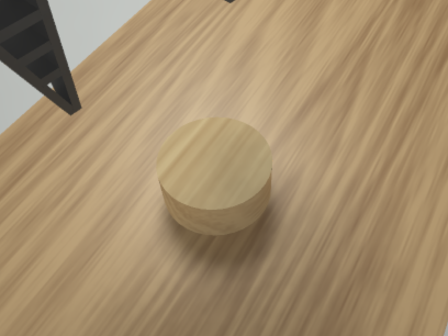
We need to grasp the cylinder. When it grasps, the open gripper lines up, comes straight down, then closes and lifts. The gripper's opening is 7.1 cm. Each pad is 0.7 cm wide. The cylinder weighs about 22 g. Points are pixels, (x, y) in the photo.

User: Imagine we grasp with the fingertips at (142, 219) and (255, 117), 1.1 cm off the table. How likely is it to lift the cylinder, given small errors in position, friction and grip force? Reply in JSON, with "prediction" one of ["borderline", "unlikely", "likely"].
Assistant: {"prediction": "likely"}
